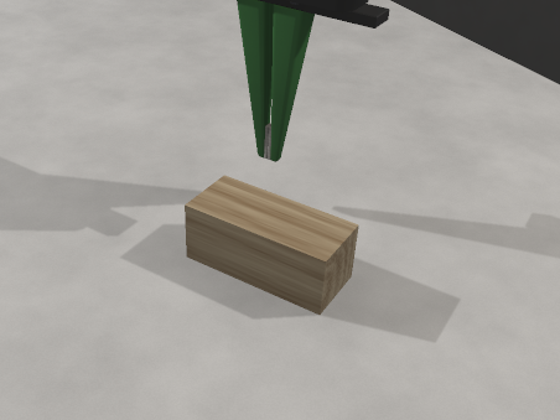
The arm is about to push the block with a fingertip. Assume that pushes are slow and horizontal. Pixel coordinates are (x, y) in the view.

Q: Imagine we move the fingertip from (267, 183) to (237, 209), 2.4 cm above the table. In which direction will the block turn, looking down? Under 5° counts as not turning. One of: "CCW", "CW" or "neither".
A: CCW
